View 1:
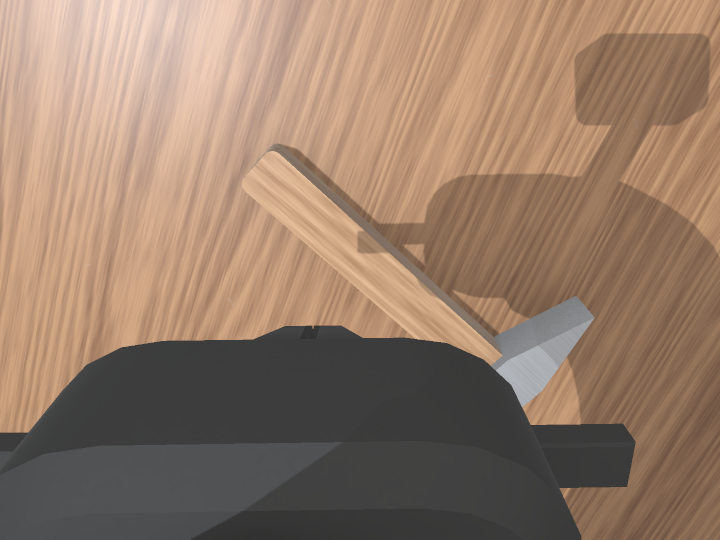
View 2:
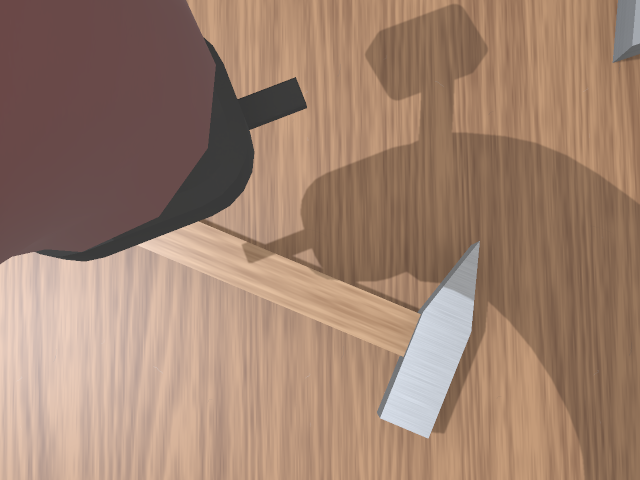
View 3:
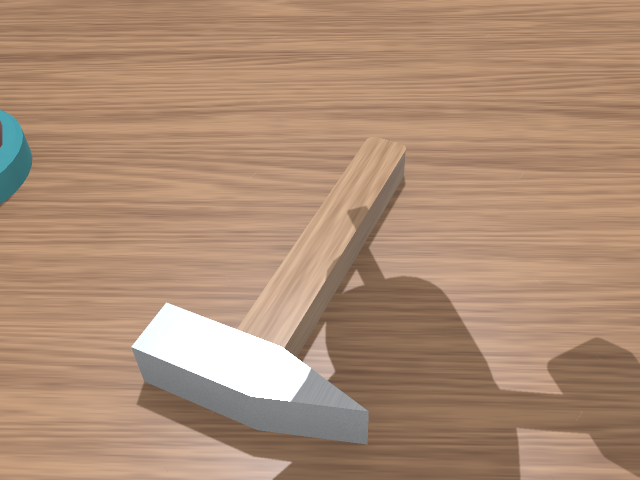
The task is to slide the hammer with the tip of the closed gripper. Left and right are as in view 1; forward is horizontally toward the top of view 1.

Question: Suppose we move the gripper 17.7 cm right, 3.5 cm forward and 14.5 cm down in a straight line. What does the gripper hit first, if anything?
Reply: Nothing
